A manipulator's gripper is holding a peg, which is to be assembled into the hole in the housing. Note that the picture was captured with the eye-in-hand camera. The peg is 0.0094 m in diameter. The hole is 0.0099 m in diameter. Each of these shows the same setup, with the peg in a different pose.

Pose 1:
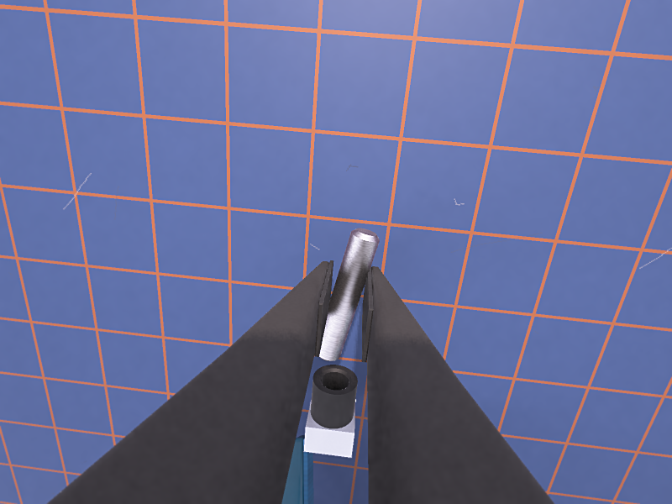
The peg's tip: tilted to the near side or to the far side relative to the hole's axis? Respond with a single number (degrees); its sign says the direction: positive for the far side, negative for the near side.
0.3
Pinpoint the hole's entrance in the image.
[335, 378]

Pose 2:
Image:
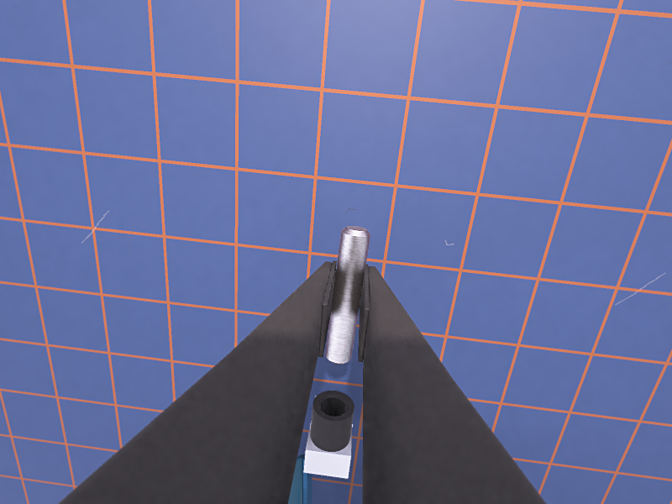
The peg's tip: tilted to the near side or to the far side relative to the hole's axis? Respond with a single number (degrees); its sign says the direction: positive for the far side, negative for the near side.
-1.8
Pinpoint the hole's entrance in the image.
[333, 404]

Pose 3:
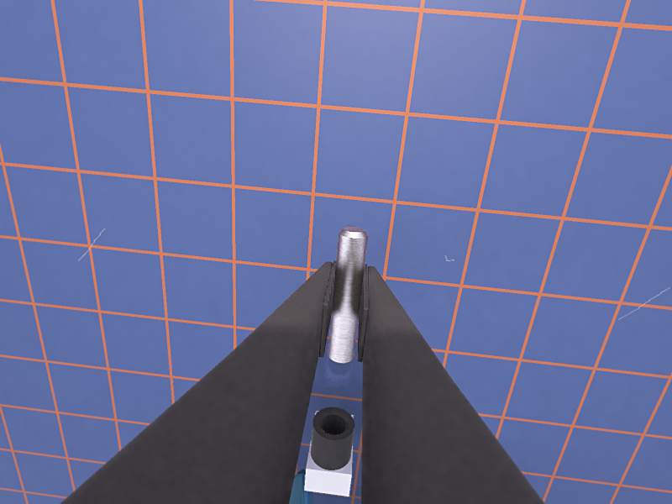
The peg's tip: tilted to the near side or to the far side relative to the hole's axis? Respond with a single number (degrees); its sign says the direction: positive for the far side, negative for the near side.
0.0
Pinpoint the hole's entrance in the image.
[333, 422]

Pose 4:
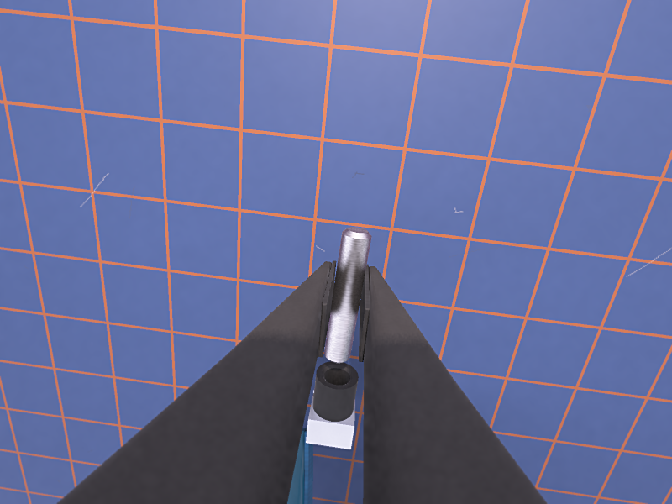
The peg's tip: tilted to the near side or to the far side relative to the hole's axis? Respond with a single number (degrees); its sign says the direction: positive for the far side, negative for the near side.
0.0
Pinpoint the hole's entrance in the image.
[337, 374]

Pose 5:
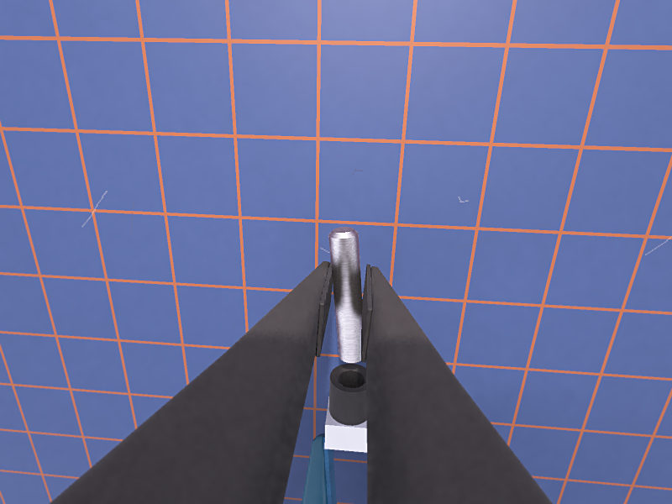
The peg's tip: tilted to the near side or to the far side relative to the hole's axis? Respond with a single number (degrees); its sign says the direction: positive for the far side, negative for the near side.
0.6
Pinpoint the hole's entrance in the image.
[351, 377]

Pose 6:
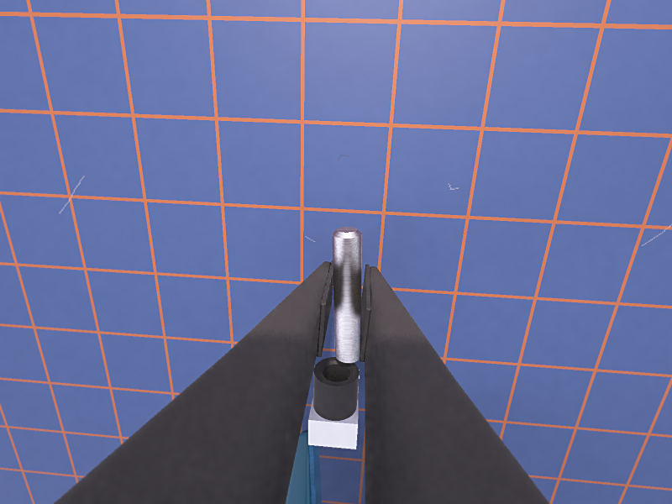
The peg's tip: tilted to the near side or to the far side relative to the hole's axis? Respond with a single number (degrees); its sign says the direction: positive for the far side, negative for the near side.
0.3
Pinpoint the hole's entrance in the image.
[336, 370]
